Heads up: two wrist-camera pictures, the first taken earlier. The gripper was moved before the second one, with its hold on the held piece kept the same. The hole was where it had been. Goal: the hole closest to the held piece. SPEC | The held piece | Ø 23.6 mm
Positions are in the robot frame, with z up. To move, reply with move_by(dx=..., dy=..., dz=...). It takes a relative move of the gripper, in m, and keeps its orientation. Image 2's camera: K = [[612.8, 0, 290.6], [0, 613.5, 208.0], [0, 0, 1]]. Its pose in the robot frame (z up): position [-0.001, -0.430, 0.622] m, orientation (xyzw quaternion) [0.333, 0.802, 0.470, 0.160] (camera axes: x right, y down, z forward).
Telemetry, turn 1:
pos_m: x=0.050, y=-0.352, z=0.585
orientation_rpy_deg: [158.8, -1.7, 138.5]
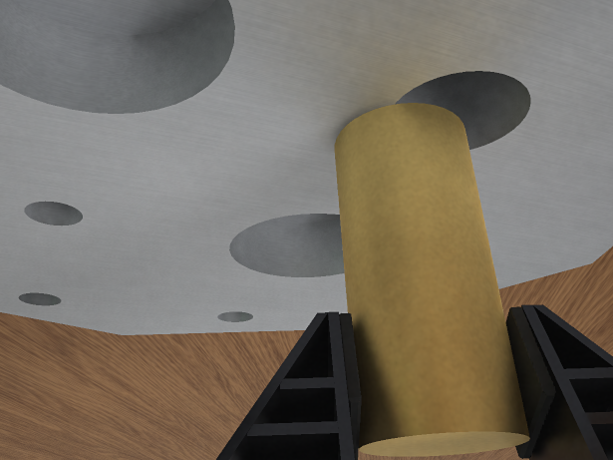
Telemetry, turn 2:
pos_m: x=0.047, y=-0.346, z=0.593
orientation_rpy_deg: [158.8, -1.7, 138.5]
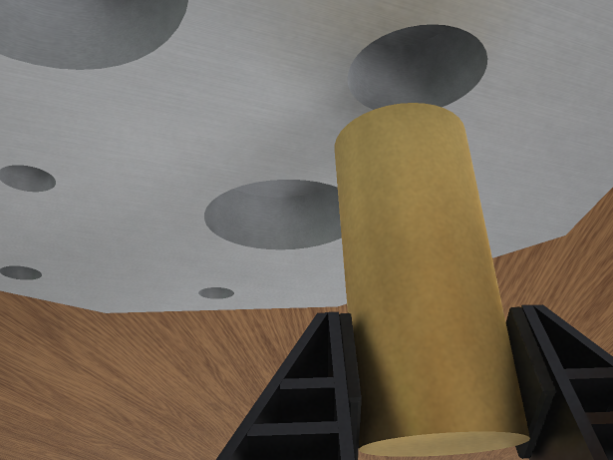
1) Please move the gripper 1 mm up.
move_by(dx=0.000, dy=0.000, dz=0.001)
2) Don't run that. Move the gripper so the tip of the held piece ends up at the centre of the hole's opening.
move_by(dx=-0.009, dy=-0.005, dz=-0.008)
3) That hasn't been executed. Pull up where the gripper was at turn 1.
x=0.050, y=-0.352, z=0.585
